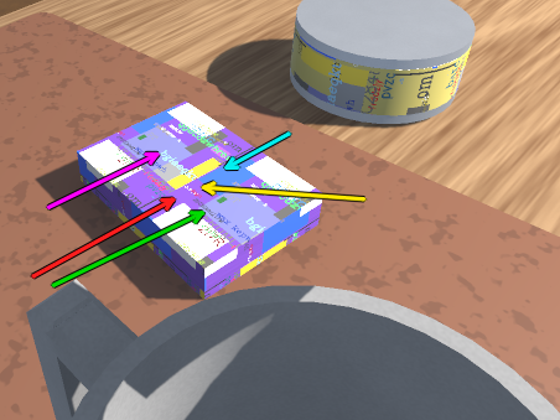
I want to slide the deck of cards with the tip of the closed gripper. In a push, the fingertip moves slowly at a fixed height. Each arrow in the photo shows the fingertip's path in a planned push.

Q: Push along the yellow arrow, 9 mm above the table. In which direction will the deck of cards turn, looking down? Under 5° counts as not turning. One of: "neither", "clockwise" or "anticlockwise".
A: clockwise
